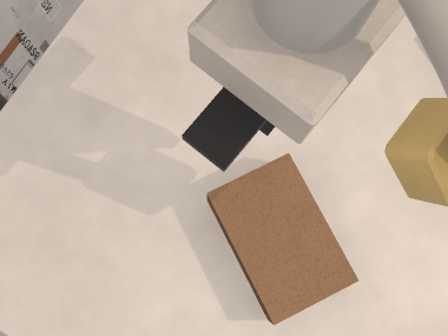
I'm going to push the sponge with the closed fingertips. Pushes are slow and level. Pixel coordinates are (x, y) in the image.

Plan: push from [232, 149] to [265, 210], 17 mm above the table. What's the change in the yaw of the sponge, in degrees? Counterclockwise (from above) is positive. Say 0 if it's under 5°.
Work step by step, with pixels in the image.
In the image, it goes mostly down.
The center of mass is at [278, 238].
The push's line passes through the center of mass.
Pushing down, through the center of mass, slides it with almost no turn.
Answer: 0
